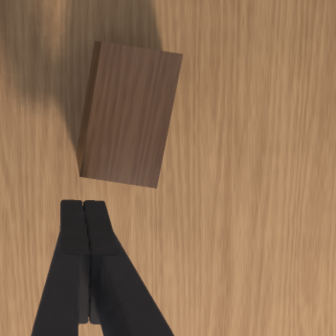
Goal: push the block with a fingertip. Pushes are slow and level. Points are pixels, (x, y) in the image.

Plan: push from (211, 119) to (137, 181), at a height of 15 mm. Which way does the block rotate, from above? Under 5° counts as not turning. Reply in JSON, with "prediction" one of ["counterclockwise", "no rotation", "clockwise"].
{"prediction": "clockwise"}
